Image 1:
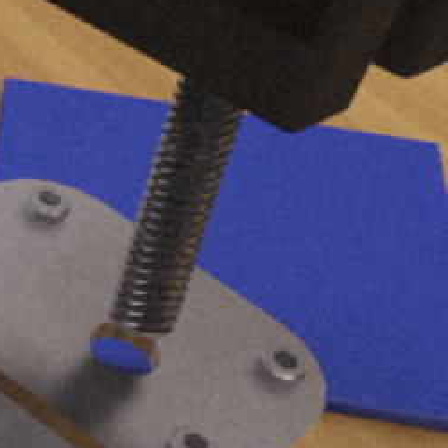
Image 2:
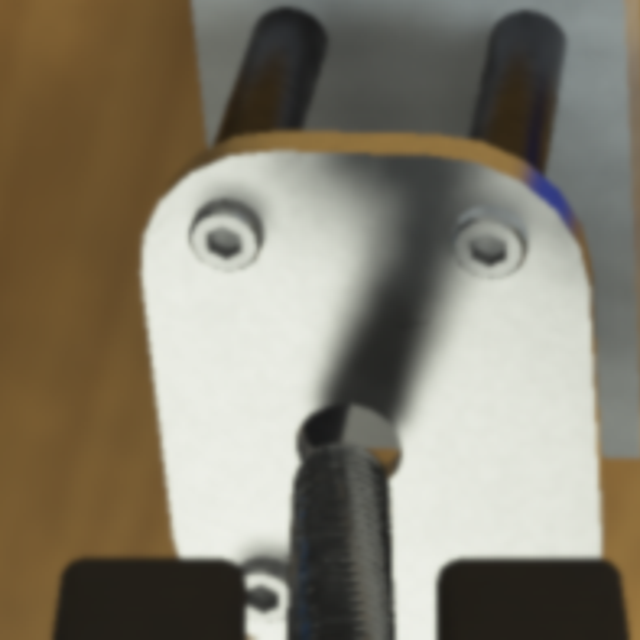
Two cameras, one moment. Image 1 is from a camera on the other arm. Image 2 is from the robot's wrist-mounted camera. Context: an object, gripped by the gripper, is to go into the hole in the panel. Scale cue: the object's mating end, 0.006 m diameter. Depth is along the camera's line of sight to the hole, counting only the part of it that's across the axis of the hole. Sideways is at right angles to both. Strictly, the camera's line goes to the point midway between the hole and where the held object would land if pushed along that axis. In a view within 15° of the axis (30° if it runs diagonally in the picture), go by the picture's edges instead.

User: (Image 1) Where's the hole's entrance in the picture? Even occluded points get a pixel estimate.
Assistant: (124, 348)
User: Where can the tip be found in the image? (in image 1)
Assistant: (140, 322)
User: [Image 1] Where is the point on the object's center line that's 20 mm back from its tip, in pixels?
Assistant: (205, 111)
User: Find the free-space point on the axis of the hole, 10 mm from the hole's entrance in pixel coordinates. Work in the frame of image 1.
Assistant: (167, 268)
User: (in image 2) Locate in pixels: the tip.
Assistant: (340, 486)
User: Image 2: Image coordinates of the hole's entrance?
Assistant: (348, 448)
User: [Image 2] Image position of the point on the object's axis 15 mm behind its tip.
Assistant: (340, 612)
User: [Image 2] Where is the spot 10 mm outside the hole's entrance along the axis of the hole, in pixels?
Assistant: (322, 558)
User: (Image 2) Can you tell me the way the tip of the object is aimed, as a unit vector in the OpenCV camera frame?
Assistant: [0.00, -0.23, 0.97]
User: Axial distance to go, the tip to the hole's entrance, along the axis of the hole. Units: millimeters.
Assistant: 3.4 mm
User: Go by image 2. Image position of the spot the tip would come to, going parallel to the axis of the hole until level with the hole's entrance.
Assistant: (349, 449)
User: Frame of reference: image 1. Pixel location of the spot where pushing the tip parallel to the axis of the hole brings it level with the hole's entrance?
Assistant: (126, 348)
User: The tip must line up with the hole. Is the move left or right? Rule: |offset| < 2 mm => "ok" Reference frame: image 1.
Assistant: ok
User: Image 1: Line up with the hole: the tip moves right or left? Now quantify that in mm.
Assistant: left, 0.1 mm
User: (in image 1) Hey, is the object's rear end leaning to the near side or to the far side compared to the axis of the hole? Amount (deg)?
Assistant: far side, 13 deg
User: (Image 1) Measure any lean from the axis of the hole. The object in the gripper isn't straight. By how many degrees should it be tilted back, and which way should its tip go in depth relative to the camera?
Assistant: 13°, tip away from the camera
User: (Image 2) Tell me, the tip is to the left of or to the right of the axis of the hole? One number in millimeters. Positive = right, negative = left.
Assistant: 0.1
